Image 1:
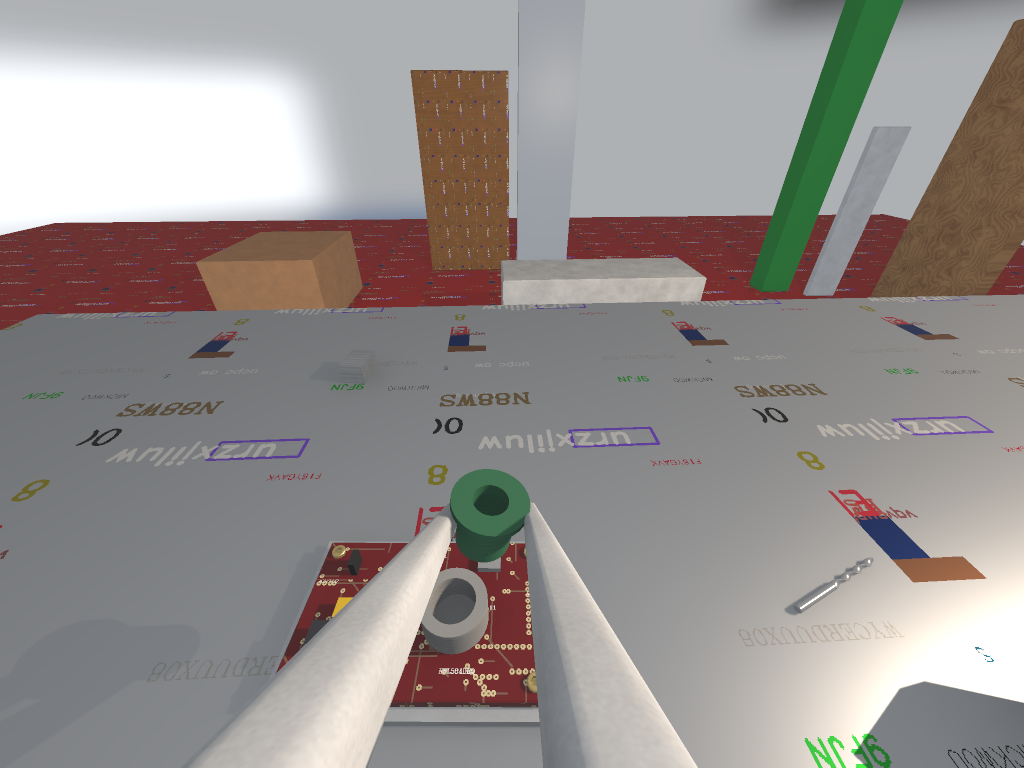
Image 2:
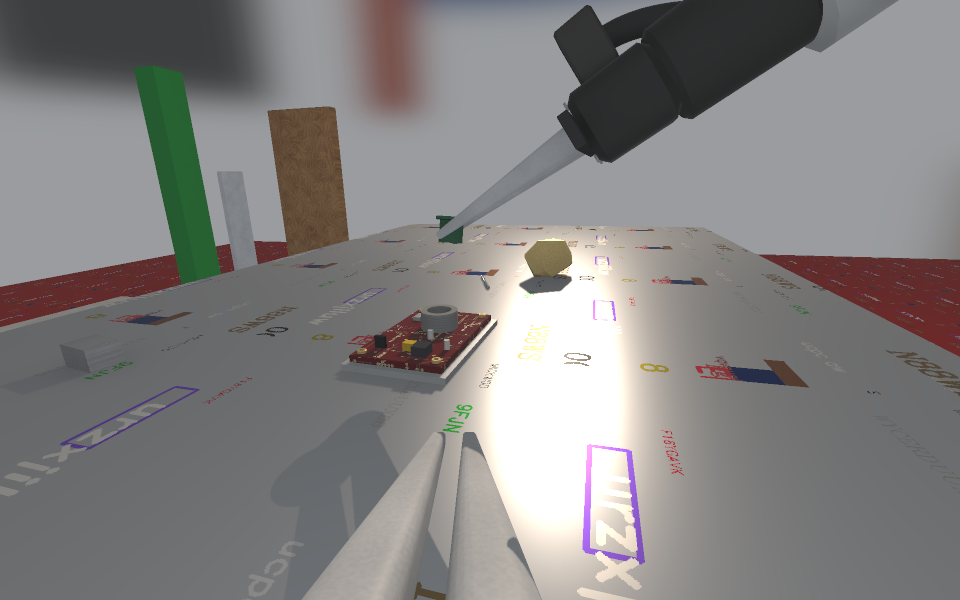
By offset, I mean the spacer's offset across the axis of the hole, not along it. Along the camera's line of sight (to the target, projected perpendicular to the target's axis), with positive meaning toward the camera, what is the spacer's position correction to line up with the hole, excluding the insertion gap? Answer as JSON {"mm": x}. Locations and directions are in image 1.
{"mm": -7}
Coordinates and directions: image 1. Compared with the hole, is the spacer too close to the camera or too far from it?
Too close
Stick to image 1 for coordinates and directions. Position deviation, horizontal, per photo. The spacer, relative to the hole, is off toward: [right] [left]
Right
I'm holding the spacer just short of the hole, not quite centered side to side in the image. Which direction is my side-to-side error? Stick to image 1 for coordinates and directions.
Rightward.
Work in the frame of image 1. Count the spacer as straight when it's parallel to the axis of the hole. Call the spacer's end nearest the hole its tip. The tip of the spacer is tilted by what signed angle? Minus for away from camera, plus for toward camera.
-4.3°
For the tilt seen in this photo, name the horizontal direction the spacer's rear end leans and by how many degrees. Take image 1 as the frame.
Right, 9.2°
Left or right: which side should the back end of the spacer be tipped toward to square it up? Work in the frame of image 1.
Left
